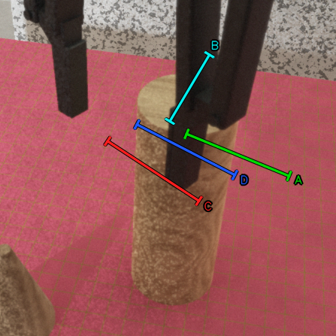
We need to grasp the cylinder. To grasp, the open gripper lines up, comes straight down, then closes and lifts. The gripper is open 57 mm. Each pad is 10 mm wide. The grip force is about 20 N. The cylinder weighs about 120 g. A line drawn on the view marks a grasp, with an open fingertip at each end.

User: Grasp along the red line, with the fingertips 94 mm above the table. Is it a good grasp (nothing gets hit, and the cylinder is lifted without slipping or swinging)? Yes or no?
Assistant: No
